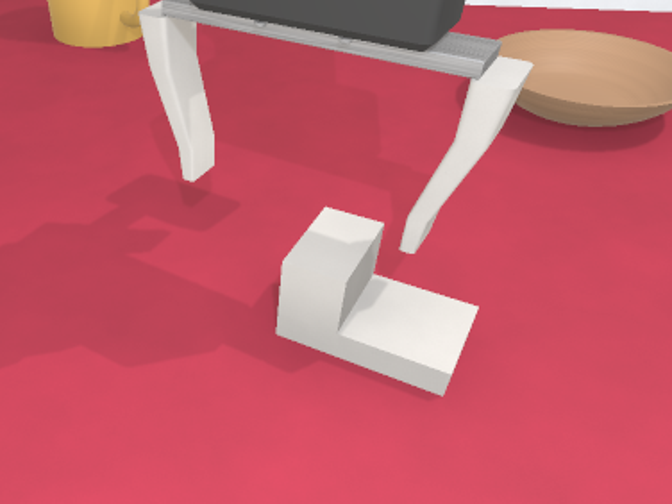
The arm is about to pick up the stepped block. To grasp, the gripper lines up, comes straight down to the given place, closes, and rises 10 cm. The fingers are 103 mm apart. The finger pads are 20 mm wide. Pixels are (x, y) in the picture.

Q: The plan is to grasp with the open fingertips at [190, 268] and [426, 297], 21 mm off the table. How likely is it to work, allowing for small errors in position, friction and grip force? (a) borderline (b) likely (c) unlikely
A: b
